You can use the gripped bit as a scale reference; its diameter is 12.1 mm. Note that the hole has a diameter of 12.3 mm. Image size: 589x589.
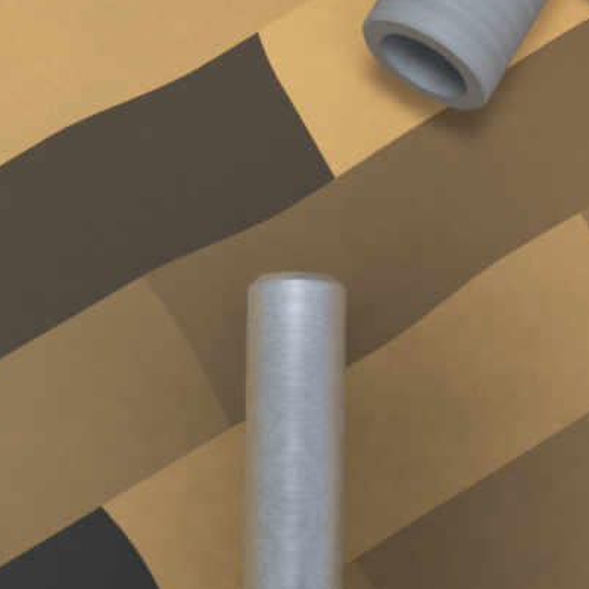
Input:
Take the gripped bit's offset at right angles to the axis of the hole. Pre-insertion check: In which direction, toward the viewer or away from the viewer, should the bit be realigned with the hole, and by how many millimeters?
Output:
Away from the viewer, 1.2 mm
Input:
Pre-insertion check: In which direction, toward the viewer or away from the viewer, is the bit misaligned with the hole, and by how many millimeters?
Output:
Toward the viewer, 1.2 mm
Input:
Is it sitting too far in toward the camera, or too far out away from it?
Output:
Too far in toward the camera
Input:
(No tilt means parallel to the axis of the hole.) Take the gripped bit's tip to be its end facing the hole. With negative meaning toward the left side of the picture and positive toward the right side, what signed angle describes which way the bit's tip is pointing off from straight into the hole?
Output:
-29.8°
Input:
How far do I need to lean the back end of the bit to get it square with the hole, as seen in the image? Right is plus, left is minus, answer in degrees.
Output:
-29.8°
